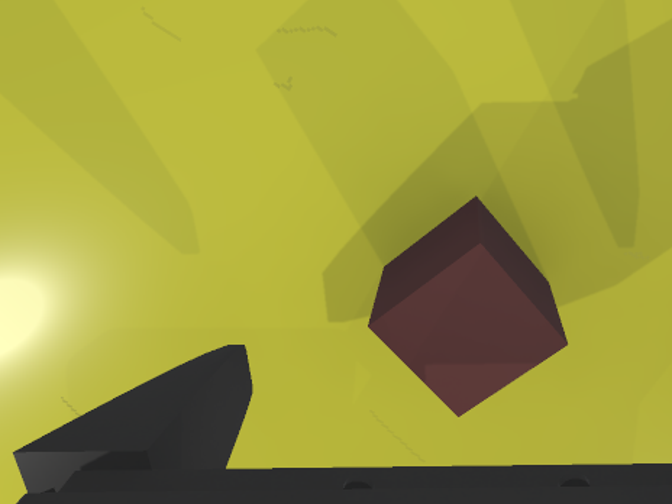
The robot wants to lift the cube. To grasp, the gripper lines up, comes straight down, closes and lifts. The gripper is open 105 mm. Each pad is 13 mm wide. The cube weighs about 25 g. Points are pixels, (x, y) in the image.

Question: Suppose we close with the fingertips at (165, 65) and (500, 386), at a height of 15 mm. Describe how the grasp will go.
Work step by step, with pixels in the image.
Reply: Way in: clear.
The fingers overlap it by 16 mm from their tips.
Width at the pads: 30 mm
Once gripped, the pads press on it head-on.
Weight: about 25 g
Center of mass: (467, 302), 12 mm horizontally from the middle of where it's gripped
The pads can hold that.
Answer: It's held firmly, and lifts cleanly.
